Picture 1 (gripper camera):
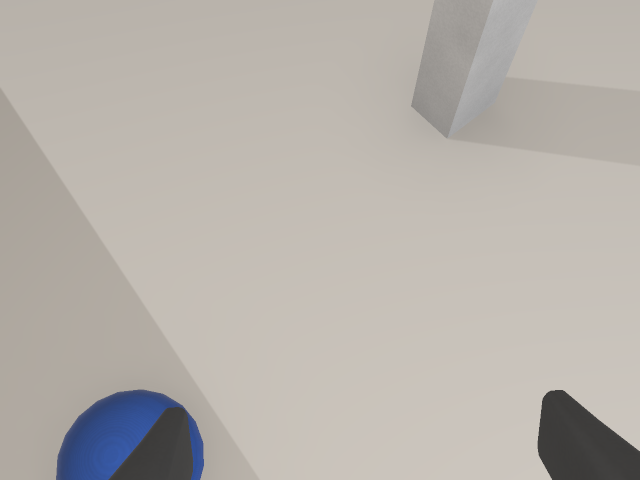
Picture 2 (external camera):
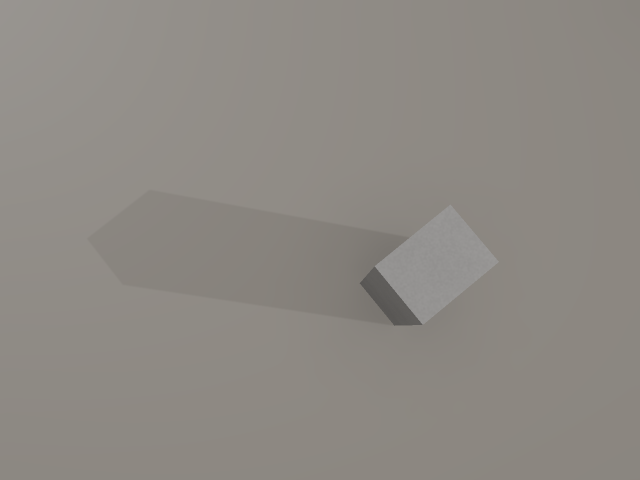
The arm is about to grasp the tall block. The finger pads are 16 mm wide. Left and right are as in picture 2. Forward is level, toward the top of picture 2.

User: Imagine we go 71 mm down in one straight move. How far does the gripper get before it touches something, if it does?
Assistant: About 64 mm
